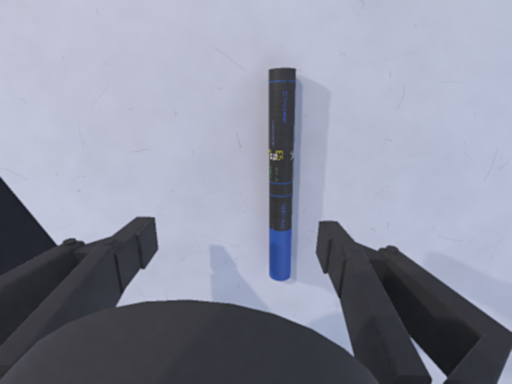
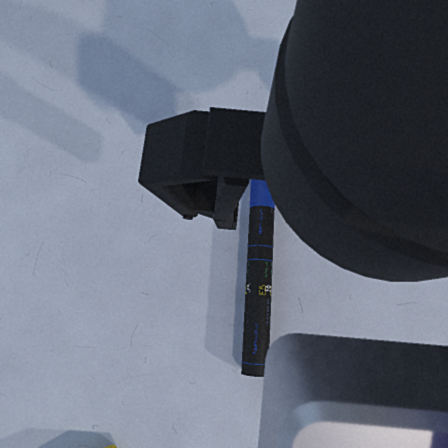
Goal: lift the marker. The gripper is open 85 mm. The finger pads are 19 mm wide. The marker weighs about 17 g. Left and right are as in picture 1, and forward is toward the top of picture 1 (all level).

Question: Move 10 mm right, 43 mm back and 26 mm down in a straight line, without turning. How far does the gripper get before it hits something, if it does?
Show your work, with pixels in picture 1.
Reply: Path of the gripper's tip: [237, 235] to [256, 273]
Height above the table: 50 mm to 24 mm
Nothing is in the way.
Answer: All the way
